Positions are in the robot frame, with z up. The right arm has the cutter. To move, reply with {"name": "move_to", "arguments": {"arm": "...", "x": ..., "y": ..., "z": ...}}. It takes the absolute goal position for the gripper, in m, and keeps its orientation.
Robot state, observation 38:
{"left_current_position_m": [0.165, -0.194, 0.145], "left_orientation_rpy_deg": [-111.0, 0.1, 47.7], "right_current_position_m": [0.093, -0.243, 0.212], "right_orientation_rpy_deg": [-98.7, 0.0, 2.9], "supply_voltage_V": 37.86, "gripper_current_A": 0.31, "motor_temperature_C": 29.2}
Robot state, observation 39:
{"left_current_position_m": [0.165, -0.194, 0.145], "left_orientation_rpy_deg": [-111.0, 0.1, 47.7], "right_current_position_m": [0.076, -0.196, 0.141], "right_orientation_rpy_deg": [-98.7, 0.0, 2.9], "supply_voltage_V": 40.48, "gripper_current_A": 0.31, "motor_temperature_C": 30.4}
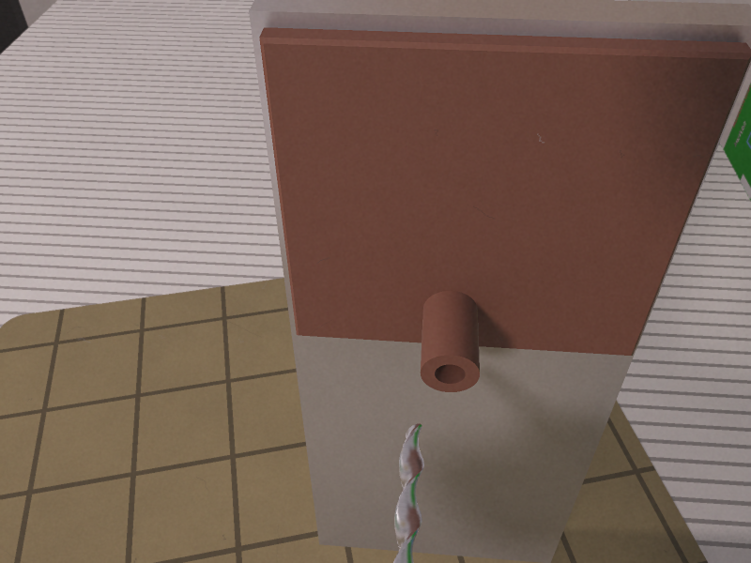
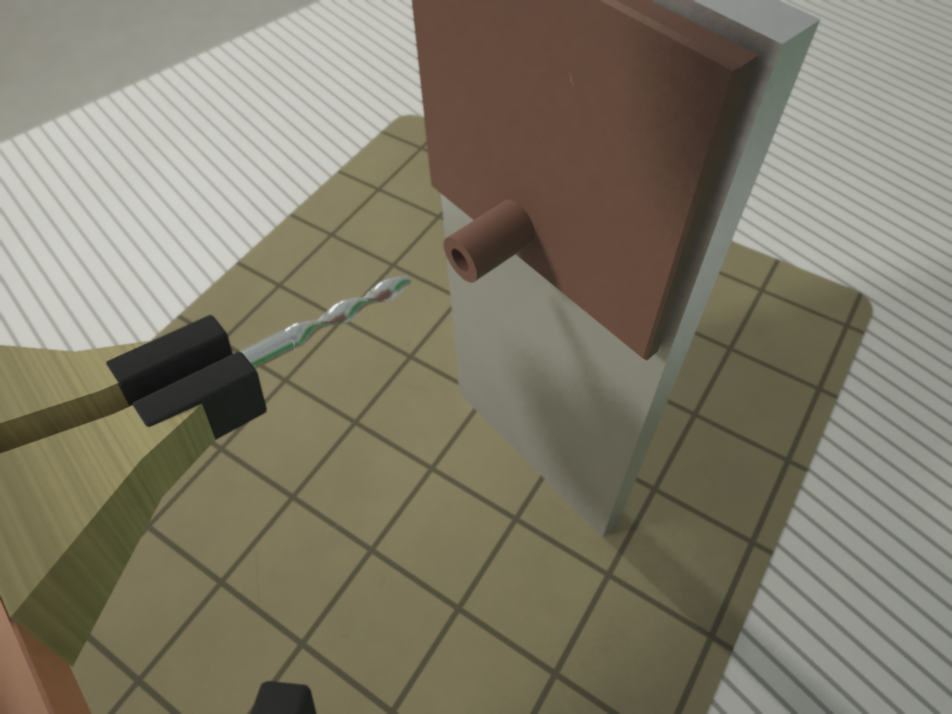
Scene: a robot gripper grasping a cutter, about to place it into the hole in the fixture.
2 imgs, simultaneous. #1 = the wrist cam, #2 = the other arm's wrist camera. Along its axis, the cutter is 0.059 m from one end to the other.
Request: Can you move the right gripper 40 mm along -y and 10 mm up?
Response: {"name": "move_to", "arguments": {"arm": "right", "x": 0.076, "y": -0.236, "z": 0.151}}
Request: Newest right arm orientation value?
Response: [-98.7, 0.0, 2.9]
